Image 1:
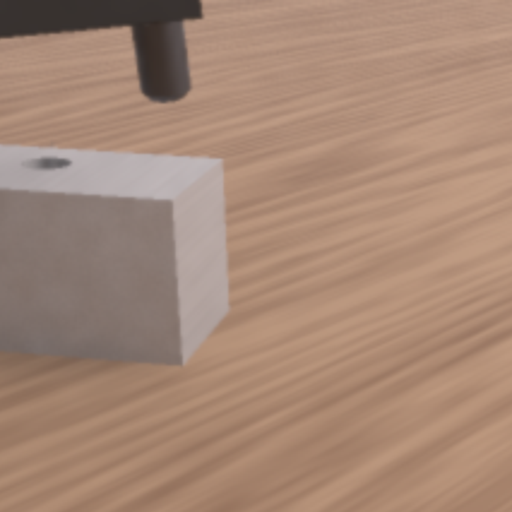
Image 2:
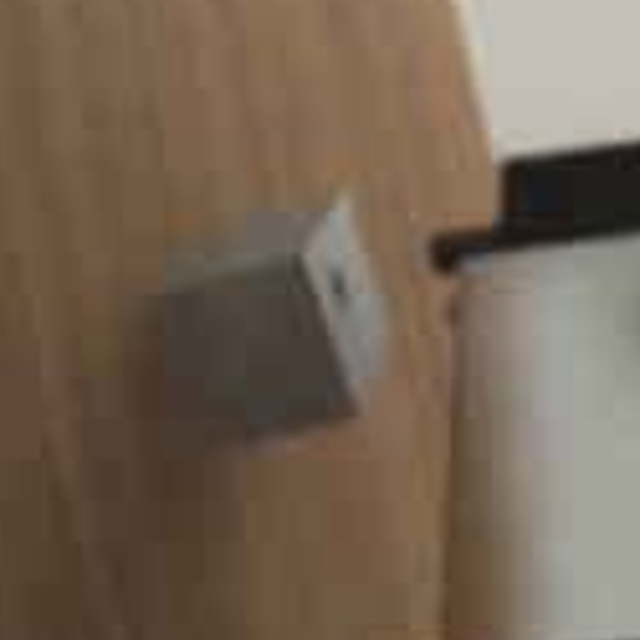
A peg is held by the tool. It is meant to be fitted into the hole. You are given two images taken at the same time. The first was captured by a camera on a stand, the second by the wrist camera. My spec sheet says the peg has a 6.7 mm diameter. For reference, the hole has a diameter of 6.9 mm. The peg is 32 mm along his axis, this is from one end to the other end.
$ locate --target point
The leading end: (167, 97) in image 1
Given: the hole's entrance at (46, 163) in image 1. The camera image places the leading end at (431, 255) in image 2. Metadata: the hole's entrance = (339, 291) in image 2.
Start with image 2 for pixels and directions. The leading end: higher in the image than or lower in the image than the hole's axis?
higher
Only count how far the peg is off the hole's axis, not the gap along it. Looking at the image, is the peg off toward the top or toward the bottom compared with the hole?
It's off toward the top of the image.
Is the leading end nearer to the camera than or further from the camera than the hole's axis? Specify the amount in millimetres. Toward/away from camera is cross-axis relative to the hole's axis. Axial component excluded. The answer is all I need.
further, 19 mm
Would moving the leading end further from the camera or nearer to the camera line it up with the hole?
nearer
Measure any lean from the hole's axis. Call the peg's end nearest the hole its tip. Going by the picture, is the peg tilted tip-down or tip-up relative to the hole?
tip-up
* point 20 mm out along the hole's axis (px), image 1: (29, 9)
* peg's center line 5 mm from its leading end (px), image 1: (161, 58)
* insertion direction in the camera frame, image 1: [-0.03, 0.87, 0.49]
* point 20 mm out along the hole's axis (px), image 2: (478, 253)
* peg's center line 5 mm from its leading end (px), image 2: (463, 251)
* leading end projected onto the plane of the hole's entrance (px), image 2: (365, 273)
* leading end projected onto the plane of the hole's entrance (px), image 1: (172, 178)
